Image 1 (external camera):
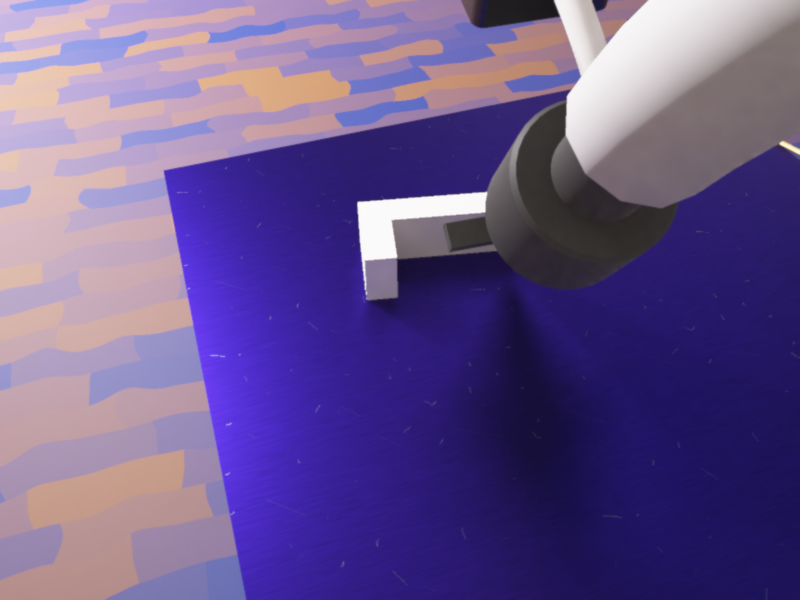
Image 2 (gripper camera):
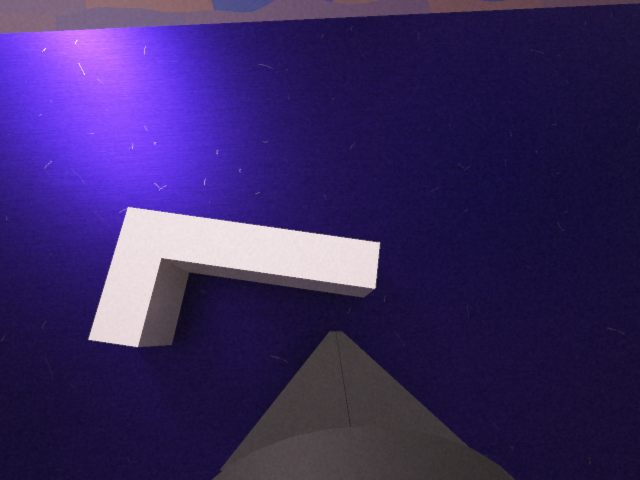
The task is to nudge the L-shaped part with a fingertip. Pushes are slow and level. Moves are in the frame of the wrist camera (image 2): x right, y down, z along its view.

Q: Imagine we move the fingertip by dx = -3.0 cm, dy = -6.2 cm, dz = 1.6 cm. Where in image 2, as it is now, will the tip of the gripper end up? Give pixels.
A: [273, 212]

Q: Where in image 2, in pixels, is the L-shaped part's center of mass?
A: [228, 266]

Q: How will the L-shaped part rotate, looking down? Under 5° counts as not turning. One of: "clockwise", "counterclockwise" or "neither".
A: counterclockwise

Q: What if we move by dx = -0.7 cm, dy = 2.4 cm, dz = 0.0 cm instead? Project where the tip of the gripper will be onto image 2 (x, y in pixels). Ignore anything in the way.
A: [320, 399]

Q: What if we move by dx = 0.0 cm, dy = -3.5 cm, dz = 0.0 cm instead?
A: [335, 268]

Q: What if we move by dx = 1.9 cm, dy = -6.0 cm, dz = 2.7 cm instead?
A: [369, 217]

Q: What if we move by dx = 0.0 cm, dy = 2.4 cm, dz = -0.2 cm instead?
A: [335, 403]
